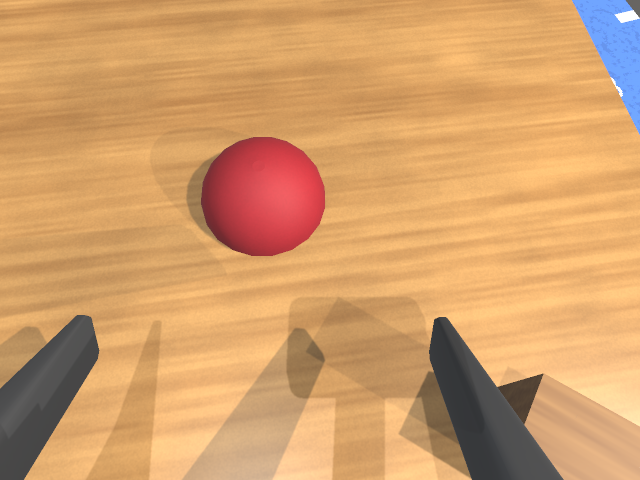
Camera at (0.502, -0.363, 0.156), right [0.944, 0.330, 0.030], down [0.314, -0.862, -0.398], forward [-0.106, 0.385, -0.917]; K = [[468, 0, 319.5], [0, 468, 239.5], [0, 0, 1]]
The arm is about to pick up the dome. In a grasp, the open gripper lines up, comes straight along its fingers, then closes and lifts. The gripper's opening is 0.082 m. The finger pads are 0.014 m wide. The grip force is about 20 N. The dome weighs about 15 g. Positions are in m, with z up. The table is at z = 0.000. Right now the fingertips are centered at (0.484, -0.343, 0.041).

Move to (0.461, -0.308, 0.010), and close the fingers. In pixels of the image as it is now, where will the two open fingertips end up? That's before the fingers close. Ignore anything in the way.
(125, 232) and (367, 234)

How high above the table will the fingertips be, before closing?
0.010 m

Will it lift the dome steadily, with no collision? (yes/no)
no
